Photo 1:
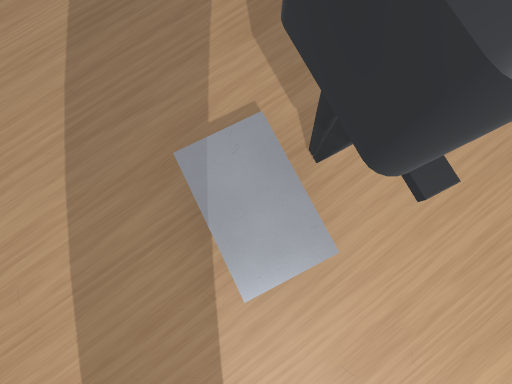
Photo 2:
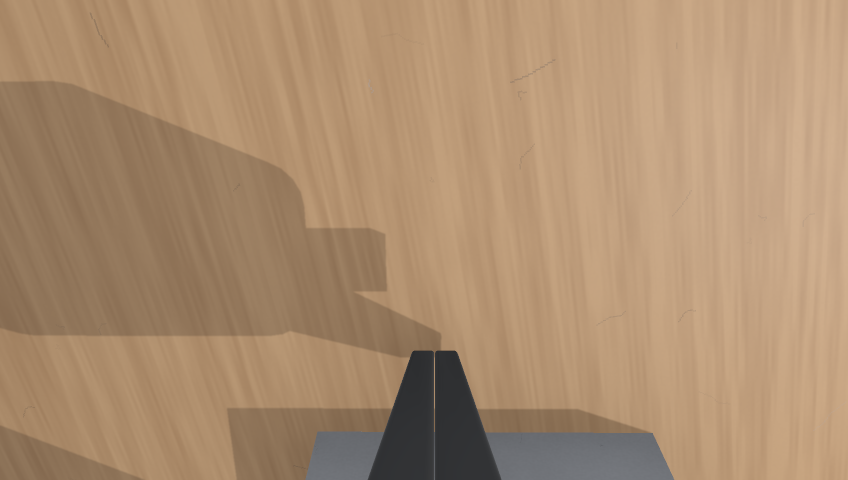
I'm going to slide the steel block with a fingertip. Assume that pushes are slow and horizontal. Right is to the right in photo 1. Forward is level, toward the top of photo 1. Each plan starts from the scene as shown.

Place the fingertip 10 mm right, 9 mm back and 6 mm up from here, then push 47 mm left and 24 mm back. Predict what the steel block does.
It slides along with almost no turn.

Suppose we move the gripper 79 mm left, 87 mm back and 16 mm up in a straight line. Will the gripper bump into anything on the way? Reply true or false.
true

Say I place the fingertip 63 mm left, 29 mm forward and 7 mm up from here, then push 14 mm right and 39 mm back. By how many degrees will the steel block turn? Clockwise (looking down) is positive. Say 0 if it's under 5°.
0

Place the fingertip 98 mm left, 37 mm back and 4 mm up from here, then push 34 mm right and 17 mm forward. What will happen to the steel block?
It slides, and turns clockwise by about 10° (seen from above).

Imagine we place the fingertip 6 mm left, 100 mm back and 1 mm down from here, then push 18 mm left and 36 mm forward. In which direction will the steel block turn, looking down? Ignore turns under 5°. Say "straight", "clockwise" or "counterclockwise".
straight
